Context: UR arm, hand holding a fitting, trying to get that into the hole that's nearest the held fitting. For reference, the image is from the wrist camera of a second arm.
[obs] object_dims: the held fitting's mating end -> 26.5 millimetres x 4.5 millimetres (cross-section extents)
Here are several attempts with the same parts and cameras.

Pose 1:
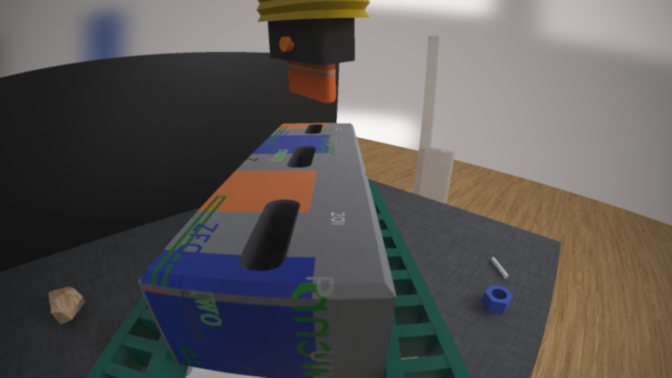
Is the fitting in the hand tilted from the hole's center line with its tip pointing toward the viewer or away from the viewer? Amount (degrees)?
11 degrees away
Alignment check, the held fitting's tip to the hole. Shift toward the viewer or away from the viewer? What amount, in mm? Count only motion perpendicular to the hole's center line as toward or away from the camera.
0.4 mm toward
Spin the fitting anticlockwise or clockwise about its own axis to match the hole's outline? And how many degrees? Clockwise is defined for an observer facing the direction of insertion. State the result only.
40 degrees clockwise
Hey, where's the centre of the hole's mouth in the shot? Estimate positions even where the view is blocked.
x=302, y=155
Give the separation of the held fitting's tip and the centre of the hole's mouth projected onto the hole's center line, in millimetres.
23.6

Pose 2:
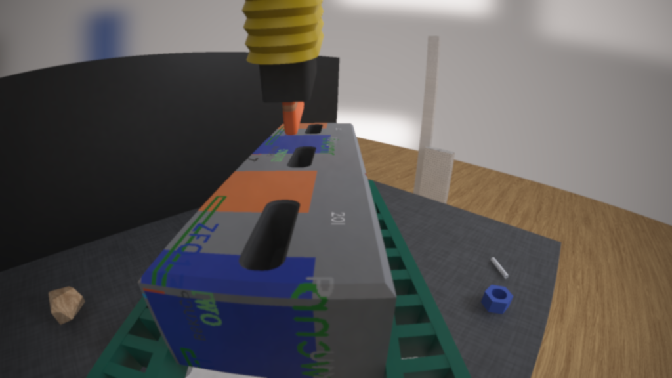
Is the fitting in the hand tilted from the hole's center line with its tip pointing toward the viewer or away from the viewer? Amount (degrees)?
17 degrees away
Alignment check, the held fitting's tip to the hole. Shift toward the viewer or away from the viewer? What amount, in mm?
0.7 mm toward
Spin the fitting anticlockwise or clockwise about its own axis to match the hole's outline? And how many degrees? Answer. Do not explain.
0 degrees
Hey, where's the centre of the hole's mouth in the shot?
x=302, y=155
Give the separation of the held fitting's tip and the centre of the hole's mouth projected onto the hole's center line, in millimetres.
14.5

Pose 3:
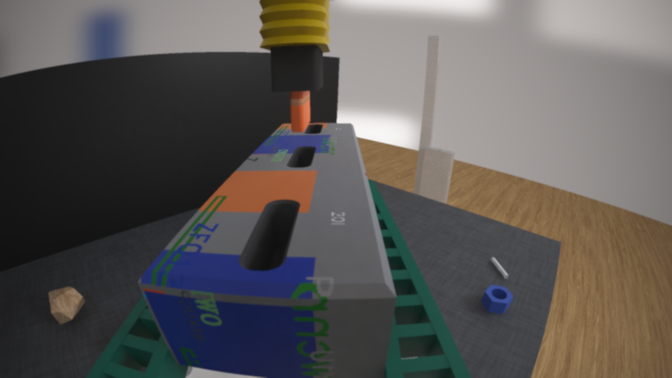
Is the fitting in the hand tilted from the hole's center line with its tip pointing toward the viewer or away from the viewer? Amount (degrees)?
0 degrees
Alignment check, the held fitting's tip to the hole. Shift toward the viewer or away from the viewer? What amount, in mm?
0.0 mm
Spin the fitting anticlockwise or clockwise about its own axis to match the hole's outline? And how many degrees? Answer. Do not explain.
0 degrees
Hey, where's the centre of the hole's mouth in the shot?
x=302, y=155
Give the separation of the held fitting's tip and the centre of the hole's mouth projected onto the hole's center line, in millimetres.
12.0

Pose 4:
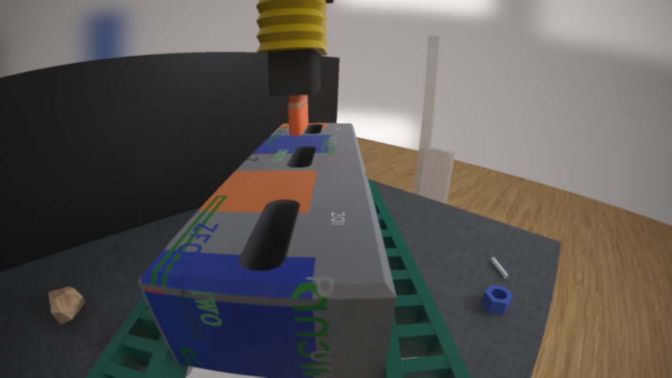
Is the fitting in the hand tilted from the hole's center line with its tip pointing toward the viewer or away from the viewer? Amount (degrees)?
0 degrees
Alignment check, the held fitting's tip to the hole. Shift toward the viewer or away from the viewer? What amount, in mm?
0.5 mm toward
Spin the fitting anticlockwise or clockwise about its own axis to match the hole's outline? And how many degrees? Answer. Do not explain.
0 degrees
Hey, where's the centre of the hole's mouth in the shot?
x=302, y=155
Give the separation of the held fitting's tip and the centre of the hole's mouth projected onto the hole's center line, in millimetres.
10.6

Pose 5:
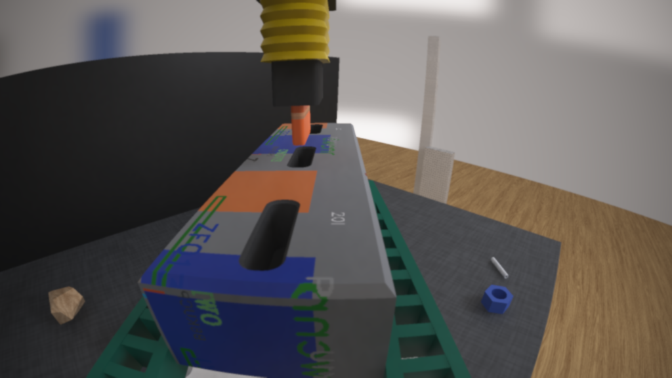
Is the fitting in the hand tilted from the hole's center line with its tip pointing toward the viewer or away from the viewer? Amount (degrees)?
0 degrees
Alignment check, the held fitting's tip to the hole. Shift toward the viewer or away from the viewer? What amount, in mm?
0.3 mm toward
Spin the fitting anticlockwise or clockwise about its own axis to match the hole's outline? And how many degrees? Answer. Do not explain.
0 degrees
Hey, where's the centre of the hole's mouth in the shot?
x=302, y=155
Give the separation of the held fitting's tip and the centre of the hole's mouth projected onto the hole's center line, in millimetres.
7.2

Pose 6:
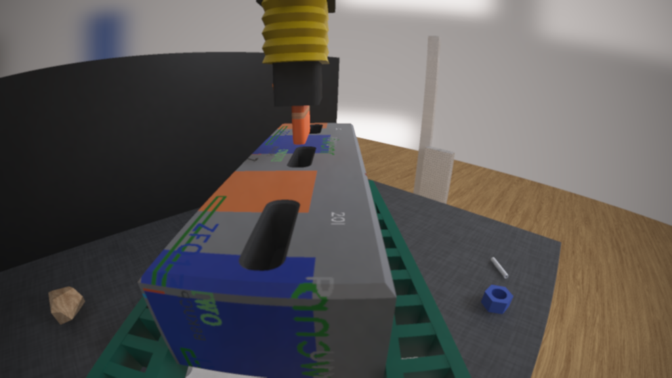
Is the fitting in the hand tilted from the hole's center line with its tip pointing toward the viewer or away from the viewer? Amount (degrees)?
0 degrees
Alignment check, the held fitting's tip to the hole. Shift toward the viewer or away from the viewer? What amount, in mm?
3.2 mm toward
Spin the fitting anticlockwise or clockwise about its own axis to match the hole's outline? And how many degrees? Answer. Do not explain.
1 degree clockwise
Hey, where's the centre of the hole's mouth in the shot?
x=302, y=155
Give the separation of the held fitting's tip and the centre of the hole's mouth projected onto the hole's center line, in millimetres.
6.8

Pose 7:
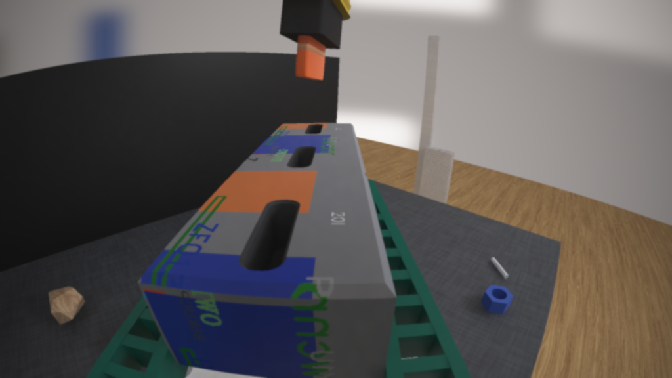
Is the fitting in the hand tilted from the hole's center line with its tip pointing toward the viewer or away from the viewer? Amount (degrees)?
3 degrees toward
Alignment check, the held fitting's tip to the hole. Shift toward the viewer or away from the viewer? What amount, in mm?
3.2 mm toward
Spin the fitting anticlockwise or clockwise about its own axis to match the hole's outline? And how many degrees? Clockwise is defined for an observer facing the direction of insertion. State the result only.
11 degrees anticlockwise
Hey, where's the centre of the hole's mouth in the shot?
x=302, y=155
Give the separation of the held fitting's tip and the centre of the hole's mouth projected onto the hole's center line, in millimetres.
30.2

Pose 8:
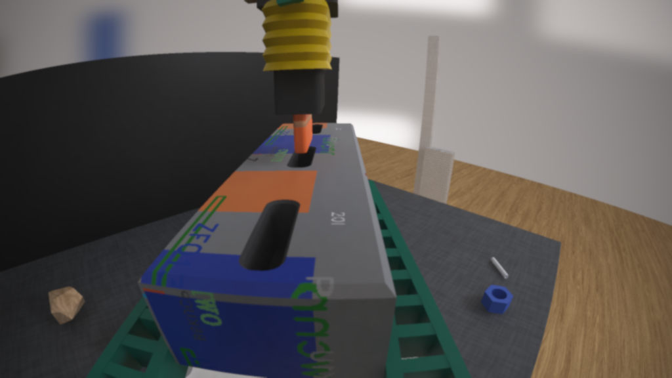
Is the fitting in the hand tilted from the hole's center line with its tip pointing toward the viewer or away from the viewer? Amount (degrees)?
0 degrees
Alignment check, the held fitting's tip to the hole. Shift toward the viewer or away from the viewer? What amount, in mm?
0.9 mm toward
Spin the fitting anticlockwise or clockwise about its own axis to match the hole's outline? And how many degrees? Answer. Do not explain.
0 degrees
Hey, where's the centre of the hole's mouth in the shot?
x=302, y=155
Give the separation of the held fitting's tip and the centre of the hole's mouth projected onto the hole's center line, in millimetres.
4.2
